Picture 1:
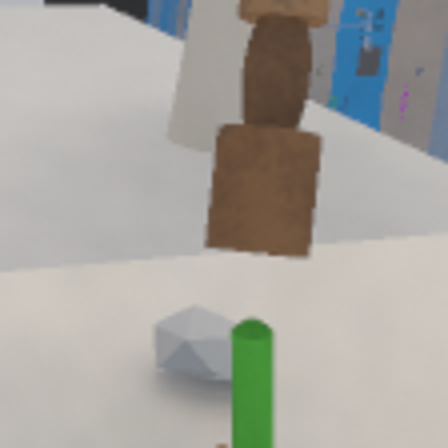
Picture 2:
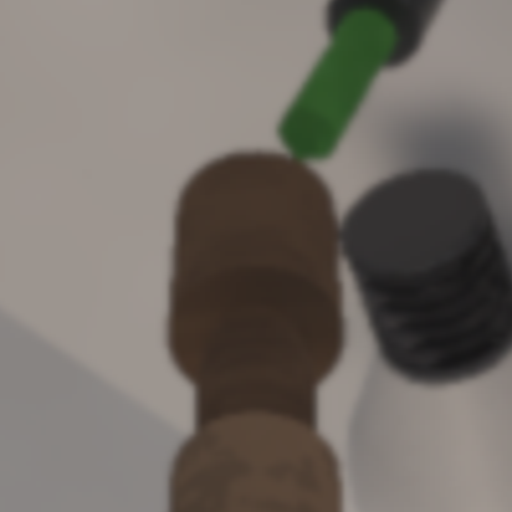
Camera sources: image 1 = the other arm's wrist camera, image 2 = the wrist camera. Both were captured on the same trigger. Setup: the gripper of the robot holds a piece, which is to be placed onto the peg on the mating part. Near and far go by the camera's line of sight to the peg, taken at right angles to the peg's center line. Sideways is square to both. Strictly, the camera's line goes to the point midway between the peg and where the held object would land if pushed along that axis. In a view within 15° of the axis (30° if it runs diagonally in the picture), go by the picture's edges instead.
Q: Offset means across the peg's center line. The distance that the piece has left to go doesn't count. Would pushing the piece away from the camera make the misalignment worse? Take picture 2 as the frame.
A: Yes
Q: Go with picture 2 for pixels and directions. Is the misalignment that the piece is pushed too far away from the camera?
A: Yes
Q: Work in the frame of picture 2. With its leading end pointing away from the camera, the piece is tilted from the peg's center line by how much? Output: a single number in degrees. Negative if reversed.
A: 10
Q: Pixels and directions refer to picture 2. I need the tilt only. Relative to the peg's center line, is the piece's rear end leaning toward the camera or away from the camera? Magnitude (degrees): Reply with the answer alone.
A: toward, 10°
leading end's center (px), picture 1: (256, 253)
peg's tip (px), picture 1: (252, 322)
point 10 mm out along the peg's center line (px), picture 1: (251, 269)
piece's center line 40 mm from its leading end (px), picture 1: (281, 28)
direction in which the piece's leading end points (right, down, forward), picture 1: [-0.12, 0.99, -0.03]
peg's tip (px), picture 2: (302, 143)
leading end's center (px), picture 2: (255, 216)
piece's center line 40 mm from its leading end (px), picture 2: (255, 466)
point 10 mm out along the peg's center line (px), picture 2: (274, 190)
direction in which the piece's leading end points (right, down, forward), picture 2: [0.00, -0.49, 0.87]
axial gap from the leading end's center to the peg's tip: 13.6 mm
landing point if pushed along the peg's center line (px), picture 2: (294, 152)
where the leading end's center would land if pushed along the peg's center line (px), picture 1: (257, 325)
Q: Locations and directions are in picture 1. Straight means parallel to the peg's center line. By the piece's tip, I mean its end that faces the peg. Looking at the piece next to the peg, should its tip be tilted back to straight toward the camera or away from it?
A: Its tip should be tilted back away from the camera.
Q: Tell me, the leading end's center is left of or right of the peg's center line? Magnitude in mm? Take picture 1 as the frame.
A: right, 0.9 mm
